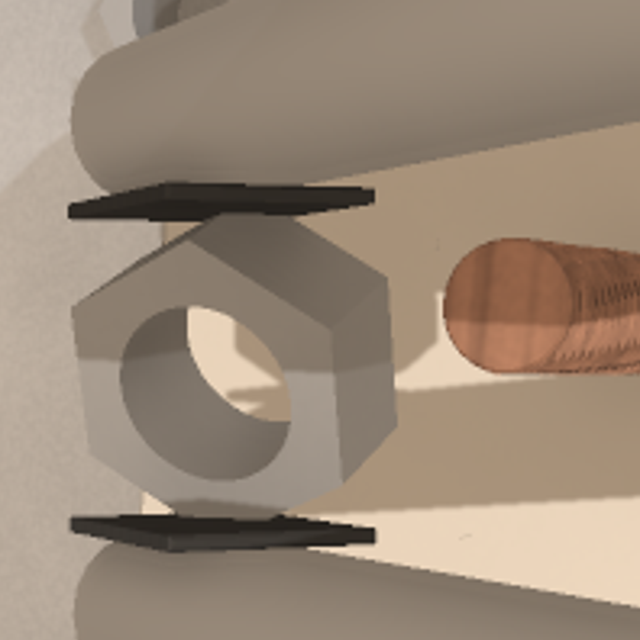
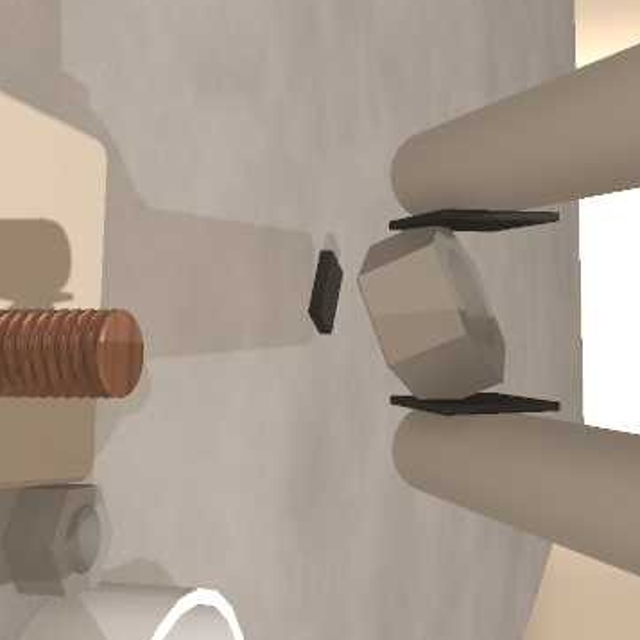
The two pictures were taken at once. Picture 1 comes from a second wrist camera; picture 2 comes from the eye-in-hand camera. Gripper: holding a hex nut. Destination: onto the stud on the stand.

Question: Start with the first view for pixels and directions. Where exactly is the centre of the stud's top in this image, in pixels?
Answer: x=504, y=306
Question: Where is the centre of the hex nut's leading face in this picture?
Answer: x=267, y=339
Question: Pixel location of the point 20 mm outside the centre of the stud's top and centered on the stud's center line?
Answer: x=381, y=299
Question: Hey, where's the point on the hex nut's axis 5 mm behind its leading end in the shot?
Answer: x=230, y=371
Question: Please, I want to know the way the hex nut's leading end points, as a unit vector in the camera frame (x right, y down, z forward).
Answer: [0.50, -0.39, 0.77]
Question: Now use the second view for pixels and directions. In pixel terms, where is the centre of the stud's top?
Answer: x=123, y=353
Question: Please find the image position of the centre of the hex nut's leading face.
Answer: x=396, y=328
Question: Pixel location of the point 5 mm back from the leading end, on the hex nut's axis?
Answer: x=440, y=310
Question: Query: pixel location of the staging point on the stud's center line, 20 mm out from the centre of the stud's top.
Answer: x=298, y=354
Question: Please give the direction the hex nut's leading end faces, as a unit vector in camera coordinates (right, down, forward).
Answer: [-0.88, 0.37, 0.28]
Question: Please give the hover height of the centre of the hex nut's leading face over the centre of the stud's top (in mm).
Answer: 29.8 mm
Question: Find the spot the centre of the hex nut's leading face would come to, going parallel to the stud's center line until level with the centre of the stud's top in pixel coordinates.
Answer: x=136, y=329
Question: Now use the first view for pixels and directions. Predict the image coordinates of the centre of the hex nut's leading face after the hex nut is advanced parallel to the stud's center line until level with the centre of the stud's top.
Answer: x=467, y=343
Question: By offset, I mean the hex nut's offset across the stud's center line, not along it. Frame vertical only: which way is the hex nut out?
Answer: Toward the bottom
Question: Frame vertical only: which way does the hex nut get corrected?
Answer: Toward the top
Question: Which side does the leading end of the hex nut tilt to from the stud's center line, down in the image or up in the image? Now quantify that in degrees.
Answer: Up, 22 degrees
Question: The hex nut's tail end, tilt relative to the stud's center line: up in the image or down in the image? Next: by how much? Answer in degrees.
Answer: Down, 22 degrees
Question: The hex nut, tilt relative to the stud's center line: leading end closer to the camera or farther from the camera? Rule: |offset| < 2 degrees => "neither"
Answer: Farther
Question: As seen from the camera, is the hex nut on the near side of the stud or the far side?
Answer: far
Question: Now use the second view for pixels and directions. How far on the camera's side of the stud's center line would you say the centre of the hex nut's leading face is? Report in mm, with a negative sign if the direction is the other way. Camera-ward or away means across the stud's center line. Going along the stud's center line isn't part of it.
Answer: -2.7
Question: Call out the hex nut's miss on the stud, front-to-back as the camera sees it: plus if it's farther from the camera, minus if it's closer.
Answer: +2.7 mm
